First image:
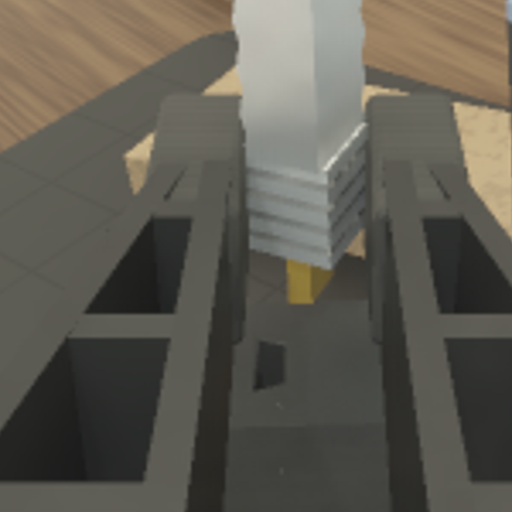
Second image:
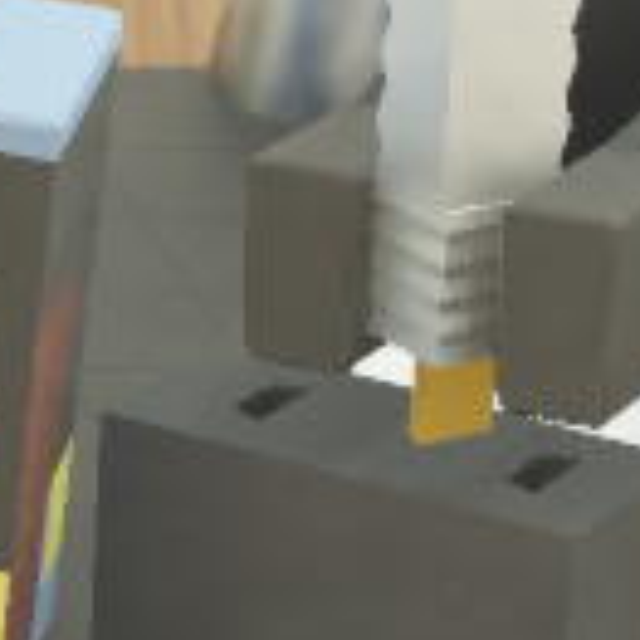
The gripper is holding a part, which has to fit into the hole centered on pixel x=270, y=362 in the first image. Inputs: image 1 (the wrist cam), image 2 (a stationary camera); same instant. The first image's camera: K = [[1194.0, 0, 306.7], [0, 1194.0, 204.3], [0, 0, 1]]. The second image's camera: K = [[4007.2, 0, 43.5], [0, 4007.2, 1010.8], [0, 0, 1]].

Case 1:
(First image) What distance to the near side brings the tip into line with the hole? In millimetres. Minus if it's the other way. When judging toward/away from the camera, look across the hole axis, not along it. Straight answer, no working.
7.4
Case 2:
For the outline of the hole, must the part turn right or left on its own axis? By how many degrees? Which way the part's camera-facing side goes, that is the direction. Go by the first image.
right, 26°
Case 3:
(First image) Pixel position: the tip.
(312, 287)
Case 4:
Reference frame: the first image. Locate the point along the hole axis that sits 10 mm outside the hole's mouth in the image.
(265, 293)
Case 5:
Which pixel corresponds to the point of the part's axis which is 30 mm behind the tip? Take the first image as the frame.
(302, 56)
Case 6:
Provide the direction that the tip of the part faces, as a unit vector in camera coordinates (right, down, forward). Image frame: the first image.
[0.04, 0.82, 0.57]
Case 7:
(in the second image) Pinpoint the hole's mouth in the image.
(538, 470)
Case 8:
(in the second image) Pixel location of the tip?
(445, 433)
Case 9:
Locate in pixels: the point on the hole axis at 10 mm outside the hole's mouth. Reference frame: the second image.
(550, 353)
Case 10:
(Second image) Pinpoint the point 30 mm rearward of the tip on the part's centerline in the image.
(477, 64)
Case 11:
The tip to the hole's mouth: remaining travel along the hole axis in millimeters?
4.5 mm
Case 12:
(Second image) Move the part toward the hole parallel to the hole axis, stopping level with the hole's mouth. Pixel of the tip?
(440, 485)
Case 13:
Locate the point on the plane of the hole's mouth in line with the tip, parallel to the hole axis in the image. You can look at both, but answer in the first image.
(314, 317)
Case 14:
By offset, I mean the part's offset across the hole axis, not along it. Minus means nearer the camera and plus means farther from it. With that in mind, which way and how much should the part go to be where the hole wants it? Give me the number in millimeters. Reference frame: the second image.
+4.8 mm
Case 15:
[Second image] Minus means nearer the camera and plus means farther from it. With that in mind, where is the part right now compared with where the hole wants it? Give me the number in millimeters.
-4.8 mm
